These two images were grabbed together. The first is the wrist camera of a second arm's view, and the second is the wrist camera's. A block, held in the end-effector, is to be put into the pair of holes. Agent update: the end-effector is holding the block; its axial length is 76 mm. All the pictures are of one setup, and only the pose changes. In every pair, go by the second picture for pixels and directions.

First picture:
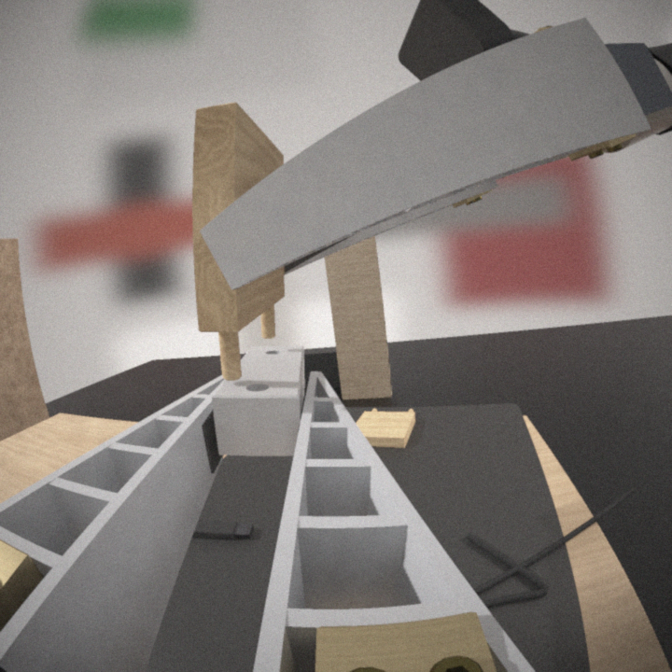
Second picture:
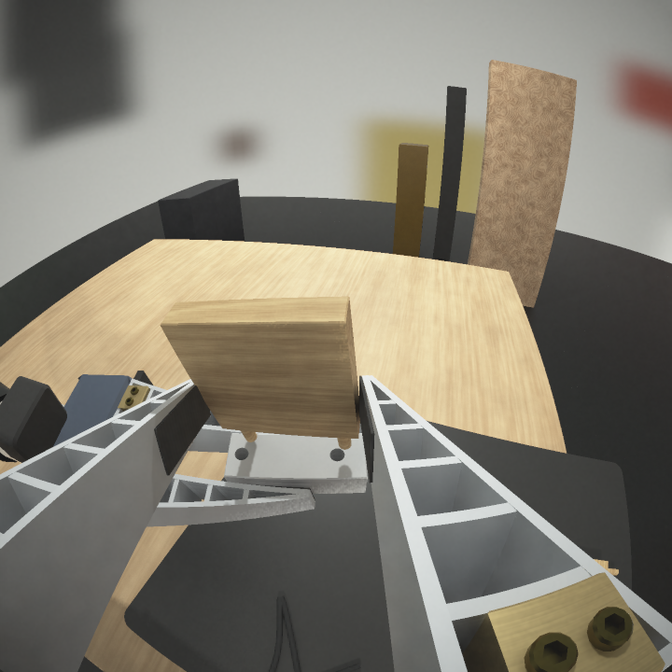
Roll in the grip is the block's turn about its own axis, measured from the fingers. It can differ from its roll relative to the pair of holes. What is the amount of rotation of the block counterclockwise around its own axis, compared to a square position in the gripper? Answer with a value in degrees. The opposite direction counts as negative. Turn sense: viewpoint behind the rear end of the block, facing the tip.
-8

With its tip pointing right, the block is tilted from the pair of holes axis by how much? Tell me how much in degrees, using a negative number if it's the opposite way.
5

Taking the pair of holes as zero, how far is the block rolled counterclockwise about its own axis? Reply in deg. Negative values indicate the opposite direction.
-8

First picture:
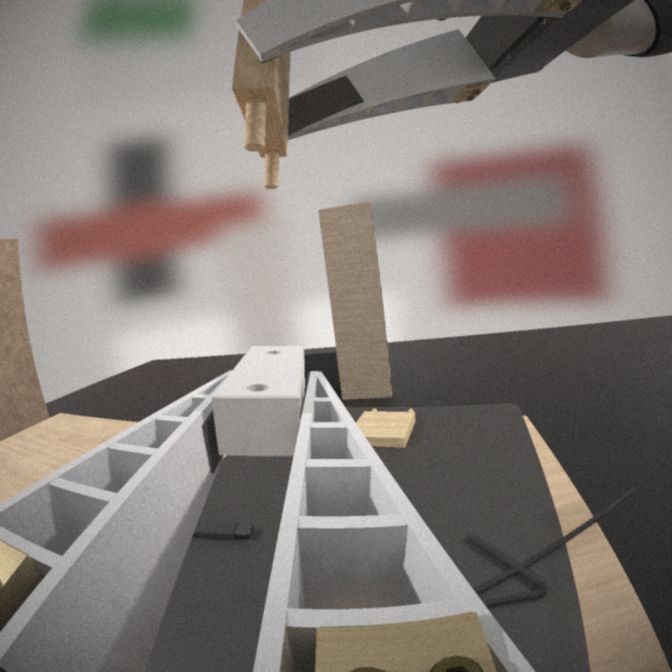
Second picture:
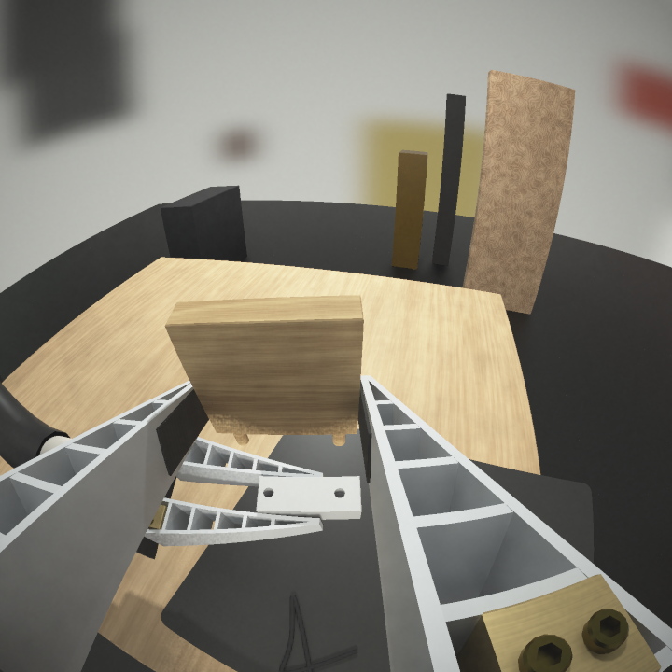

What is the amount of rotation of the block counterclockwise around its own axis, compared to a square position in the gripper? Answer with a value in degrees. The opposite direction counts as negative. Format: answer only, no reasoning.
0

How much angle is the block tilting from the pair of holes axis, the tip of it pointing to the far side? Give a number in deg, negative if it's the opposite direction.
0

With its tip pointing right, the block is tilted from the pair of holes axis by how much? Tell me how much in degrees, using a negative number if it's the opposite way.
0

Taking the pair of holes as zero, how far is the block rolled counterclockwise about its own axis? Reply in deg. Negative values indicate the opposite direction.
0

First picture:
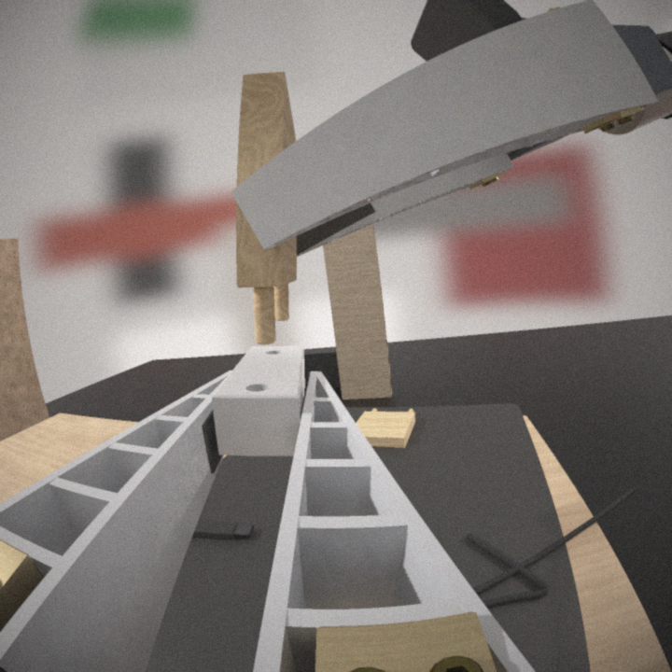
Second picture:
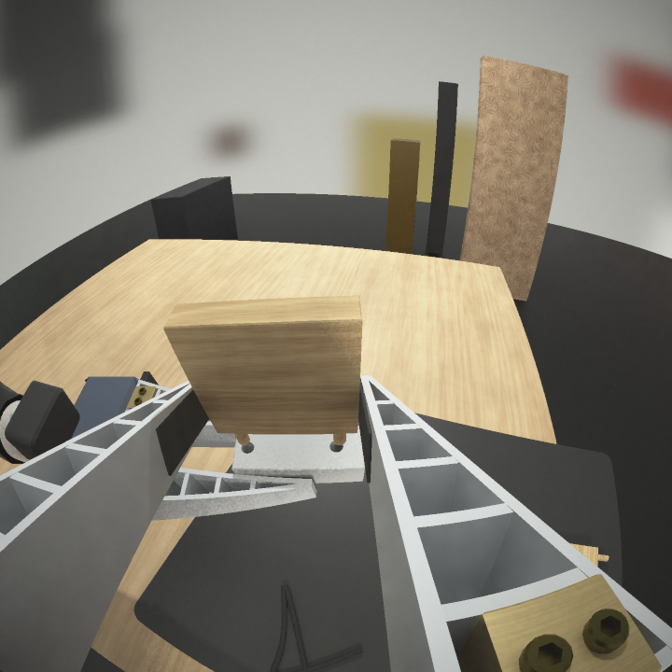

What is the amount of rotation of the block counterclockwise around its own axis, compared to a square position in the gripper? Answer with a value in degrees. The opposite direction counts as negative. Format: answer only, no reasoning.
0

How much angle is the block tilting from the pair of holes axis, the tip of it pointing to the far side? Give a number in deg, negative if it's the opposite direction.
0

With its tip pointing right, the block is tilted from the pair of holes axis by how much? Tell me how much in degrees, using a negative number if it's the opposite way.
1

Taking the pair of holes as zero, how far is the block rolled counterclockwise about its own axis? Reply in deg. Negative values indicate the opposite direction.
-1

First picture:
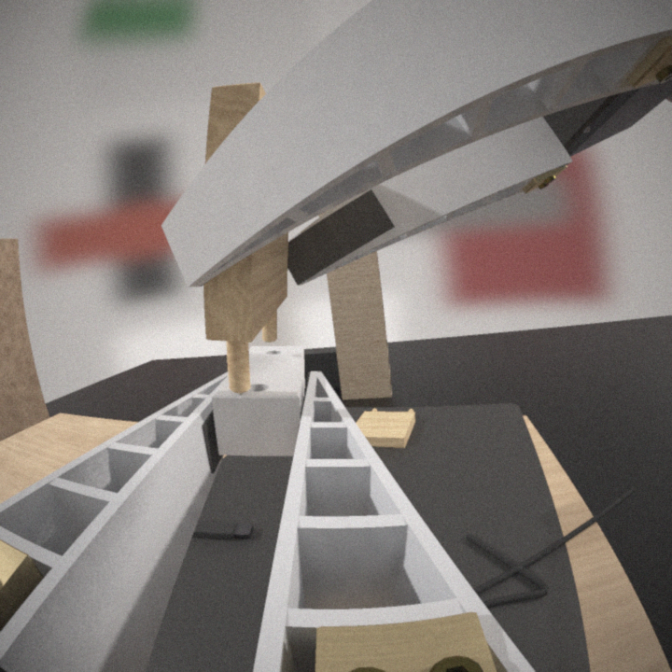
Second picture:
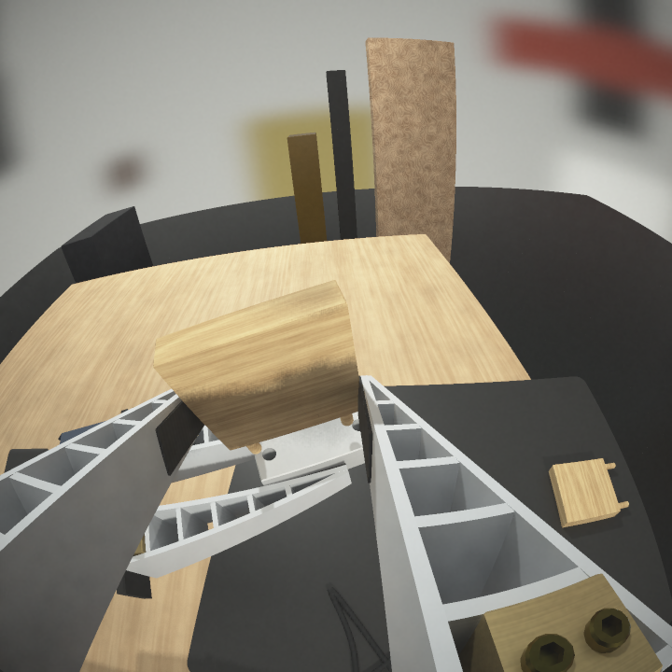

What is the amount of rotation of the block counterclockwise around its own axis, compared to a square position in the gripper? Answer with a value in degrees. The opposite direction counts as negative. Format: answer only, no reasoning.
15

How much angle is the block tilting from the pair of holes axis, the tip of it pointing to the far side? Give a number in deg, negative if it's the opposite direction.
3

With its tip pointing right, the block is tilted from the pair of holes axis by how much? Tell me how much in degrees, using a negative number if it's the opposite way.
6

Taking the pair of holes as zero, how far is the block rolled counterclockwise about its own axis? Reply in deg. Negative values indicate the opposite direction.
-4
